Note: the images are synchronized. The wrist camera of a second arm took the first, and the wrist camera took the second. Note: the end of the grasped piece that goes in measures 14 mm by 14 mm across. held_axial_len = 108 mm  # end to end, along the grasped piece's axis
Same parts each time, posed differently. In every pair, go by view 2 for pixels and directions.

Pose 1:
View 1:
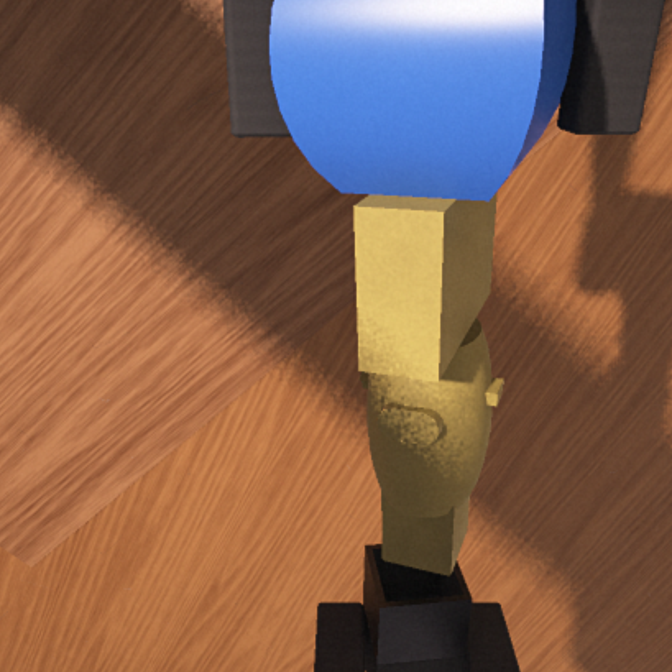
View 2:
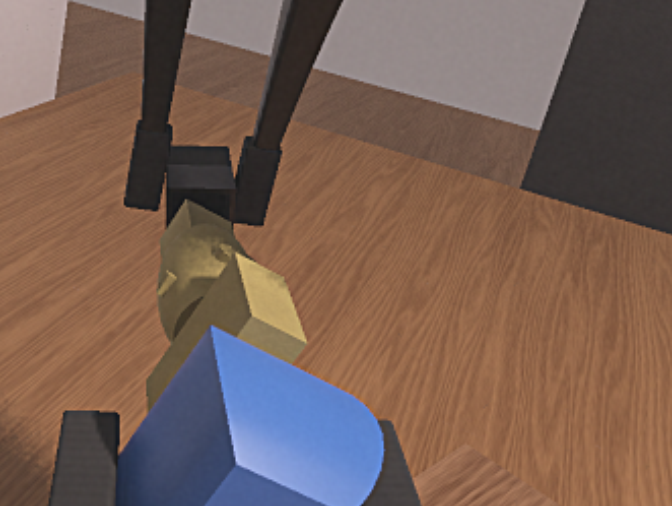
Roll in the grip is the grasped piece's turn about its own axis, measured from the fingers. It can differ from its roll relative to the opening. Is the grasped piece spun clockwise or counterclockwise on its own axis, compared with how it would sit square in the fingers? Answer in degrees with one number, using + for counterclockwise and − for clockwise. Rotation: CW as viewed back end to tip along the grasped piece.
-29
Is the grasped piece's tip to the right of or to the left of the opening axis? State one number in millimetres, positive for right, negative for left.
-1.6
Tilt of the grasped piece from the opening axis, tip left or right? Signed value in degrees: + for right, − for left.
-3
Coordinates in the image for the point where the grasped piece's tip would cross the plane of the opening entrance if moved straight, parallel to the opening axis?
(194, 219)
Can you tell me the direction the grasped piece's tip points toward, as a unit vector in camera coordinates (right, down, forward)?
[-0.03, -0.38, 0.92]

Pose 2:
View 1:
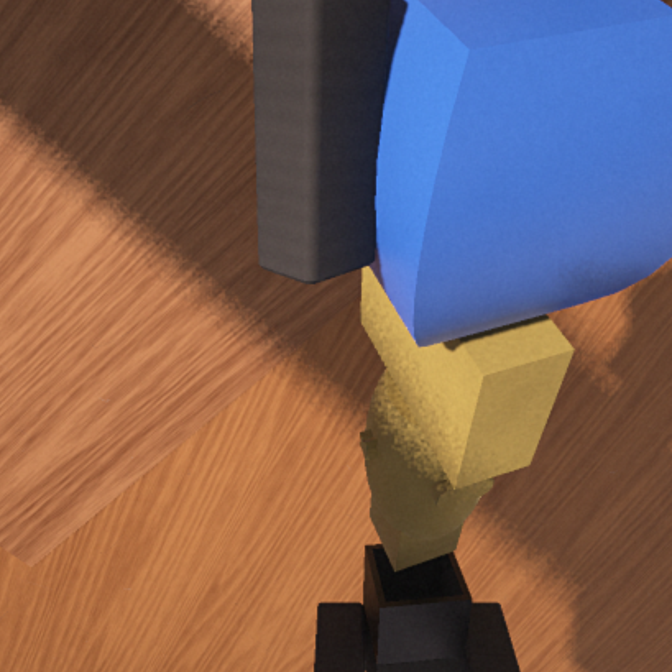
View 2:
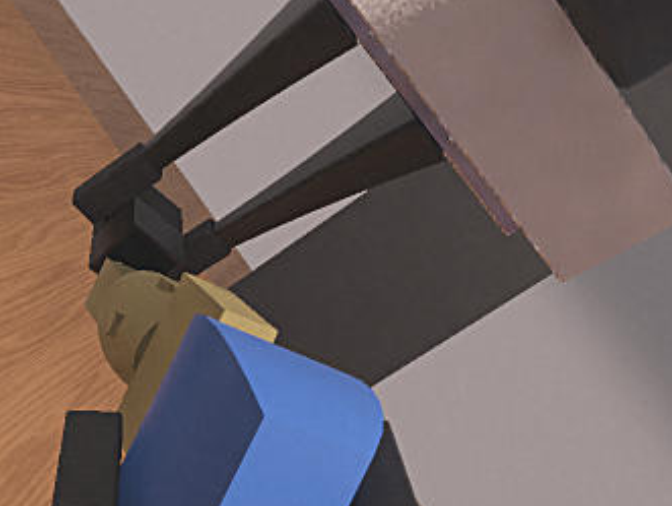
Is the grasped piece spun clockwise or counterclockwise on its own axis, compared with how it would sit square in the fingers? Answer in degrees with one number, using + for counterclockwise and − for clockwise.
-25
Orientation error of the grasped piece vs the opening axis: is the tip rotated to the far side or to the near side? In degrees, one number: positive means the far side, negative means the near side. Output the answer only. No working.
15
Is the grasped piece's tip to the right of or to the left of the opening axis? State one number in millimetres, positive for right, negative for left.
-4.9
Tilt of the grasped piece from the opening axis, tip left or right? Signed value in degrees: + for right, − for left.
-15
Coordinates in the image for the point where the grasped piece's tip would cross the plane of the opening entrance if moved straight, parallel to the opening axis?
(118, 281)
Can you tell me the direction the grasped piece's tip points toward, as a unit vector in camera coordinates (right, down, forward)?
[-0.27, -0.17, 0.95]
